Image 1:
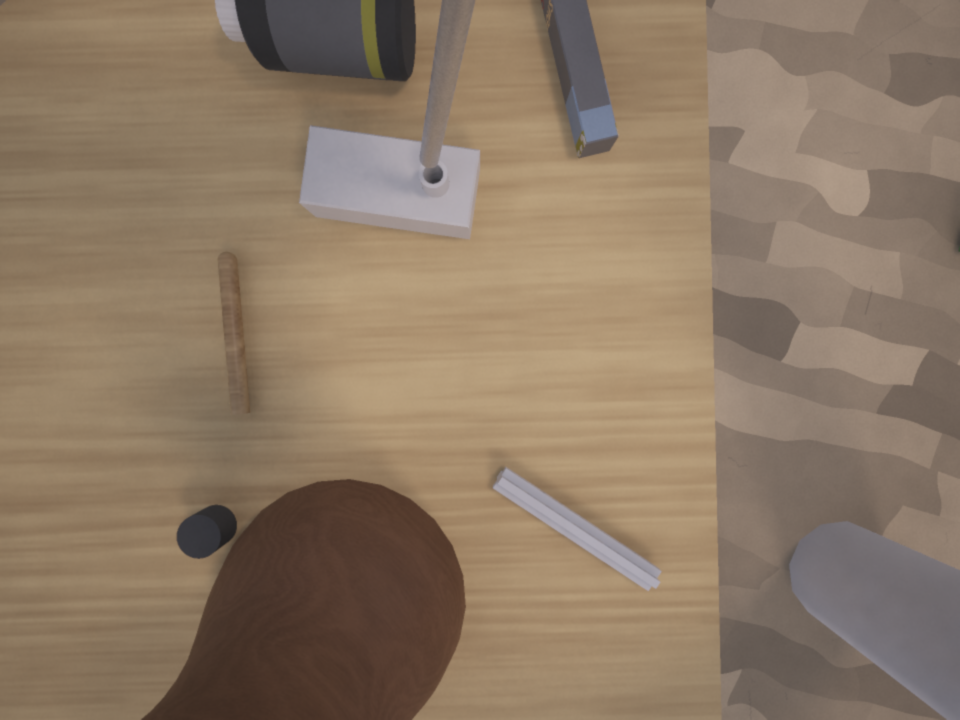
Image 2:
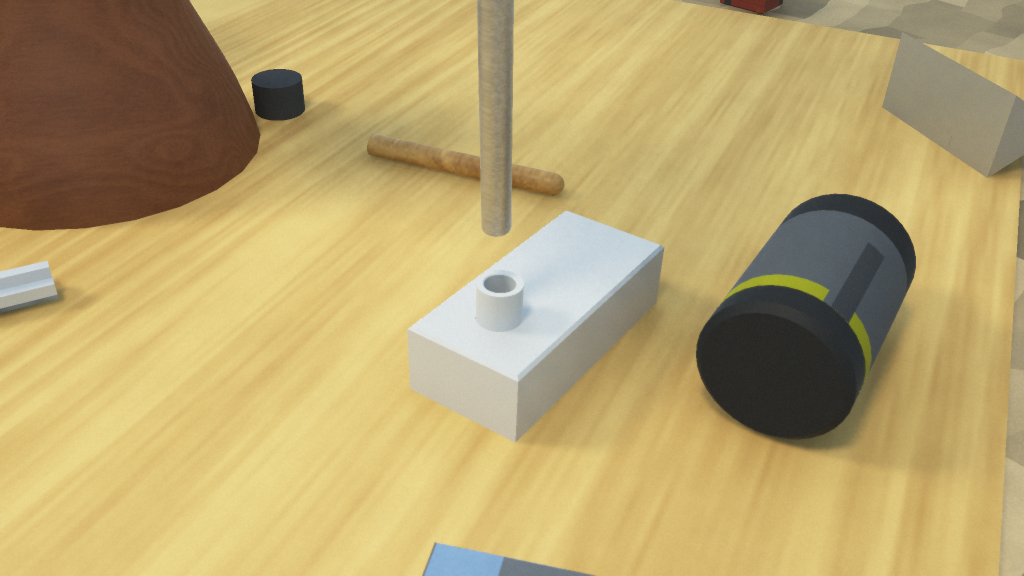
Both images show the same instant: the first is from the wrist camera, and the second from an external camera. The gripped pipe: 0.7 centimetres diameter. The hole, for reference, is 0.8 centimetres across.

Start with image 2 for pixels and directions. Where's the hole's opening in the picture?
(500, 283)

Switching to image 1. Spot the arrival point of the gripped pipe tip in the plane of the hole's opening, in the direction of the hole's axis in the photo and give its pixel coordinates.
(433, 176)

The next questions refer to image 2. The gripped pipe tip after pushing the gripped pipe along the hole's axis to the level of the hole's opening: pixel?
(495, 282)

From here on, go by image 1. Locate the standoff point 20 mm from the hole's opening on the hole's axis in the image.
(426, 150)

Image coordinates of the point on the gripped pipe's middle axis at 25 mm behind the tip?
(436, 116)

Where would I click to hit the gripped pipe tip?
(429, 158)

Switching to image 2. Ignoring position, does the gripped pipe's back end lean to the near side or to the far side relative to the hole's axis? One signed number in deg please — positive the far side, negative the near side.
-12.9

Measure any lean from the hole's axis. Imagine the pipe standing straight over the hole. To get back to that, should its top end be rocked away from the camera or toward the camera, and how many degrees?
Away from the camera, 12.9 degrees.

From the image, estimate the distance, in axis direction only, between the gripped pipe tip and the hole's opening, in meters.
0.0159

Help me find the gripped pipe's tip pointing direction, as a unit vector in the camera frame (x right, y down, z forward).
[-0.01, 0.67, 0.74]

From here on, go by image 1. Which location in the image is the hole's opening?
(433, 173)

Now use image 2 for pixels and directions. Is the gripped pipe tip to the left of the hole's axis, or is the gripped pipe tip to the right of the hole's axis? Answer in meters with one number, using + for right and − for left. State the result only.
-0.0012

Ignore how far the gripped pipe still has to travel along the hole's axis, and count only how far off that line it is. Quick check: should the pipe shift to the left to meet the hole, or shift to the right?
It should shift to the right.

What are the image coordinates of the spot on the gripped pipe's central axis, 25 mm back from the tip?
(496, 142)

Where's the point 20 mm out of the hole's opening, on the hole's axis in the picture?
(502, 212)

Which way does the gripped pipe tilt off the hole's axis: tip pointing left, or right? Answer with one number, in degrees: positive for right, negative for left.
1.1

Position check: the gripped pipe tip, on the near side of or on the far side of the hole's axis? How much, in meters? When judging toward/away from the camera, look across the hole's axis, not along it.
0.0003 m to the far side

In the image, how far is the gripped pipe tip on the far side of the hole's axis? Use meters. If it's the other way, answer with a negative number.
0.0003

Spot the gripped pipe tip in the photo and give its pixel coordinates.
(496, 226)

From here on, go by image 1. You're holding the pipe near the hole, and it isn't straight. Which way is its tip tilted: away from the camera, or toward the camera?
toward

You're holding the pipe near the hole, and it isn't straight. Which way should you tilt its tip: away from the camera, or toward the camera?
away
